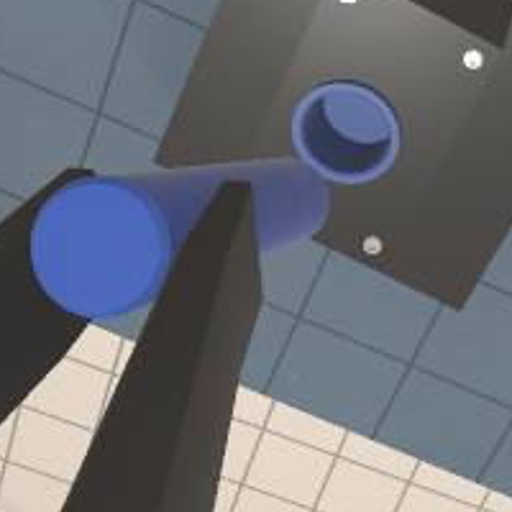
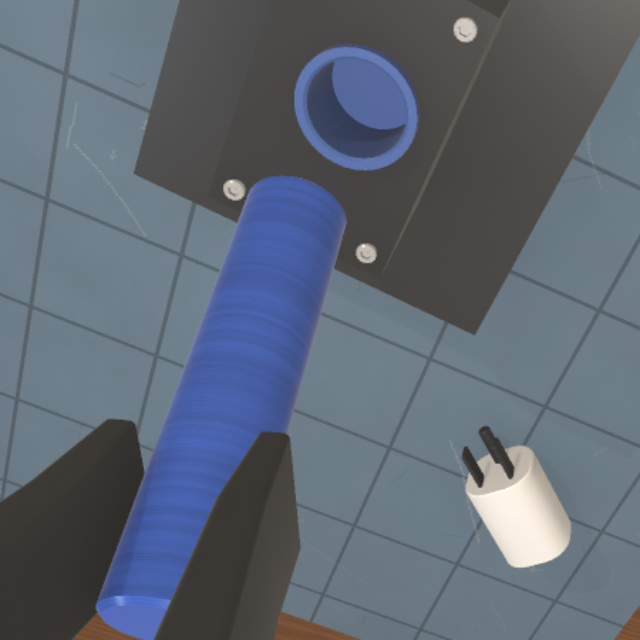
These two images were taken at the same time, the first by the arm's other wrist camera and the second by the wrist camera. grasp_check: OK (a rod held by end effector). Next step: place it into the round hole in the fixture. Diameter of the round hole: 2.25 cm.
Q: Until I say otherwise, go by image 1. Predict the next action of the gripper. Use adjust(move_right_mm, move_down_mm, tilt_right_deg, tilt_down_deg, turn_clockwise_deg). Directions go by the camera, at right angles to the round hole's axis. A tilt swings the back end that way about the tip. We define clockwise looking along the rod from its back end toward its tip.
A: adjust(0.6, 3.9, -1, 22, 0)

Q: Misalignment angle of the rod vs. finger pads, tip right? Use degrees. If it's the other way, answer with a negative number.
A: +1
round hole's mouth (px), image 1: [345, 134]
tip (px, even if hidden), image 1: [288, 200]
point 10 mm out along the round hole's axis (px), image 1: [335, 150]
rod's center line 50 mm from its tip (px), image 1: [192, 224]
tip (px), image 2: [298, 208]
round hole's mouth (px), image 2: [355, 111]
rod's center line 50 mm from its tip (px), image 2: [223, 439]
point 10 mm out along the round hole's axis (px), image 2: [343, 125]
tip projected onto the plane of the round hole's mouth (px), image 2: [360, 128]
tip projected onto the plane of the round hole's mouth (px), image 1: [341, 120]
